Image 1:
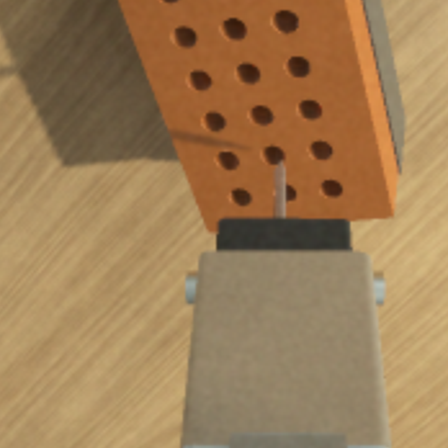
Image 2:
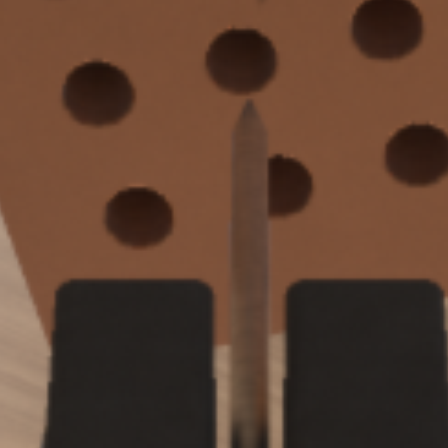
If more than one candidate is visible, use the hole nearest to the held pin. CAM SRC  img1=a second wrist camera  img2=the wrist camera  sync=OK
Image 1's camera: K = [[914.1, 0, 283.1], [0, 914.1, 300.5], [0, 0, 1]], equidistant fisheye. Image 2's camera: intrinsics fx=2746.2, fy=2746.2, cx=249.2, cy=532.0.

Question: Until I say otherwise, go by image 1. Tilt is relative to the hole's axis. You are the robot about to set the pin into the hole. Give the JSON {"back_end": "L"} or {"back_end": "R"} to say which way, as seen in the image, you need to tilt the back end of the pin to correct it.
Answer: {"back_end": "L"}

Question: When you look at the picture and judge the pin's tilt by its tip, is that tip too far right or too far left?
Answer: The tip is too far left.

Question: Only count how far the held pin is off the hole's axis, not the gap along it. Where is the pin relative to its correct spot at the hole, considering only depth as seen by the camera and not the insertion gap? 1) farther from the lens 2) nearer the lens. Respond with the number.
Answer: 2

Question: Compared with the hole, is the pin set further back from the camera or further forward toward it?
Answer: Further forward

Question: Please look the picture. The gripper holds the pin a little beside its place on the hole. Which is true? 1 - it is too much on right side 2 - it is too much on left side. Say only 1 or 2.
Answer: 1
